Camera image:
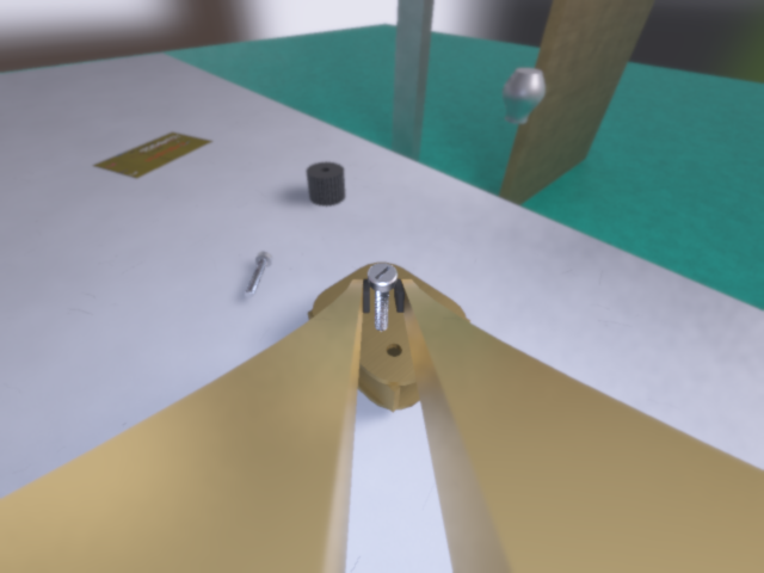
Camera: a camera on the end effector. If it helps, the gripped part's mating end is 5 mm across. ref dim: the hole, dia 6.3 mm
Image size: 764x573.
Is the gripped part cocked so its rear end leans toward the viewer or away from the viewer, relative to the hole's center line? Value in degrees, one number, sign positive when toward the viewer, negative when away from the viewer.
7
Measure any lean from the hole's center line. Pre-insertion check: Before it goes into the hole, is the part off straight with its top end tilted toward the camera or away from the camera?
Its top end is tilted 7° toward the camera.
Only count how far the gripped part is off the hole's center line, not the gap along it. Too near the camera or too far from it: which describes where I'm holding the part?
Too far from it.
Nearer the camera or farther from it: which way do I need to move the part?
Nearer the camera.
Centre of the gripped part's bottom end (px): (381, 326)
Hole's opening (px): (394, 350)
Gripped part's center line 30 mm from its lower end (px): (382, 275)
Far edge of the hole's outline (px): (394, 343)
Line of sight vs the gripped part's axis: 32 degrees
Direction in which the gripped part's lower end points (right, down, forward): [0.00, 0.65, 0.76]
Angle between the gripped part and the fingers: 56 degrees
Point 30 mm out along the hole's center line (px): (398, 297)
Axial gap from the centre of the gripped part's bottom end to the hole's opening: 9 mm
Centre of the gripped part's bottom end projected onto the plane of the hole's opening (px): (380, 340)
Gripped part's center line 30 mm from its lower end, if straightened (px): (382, 268)
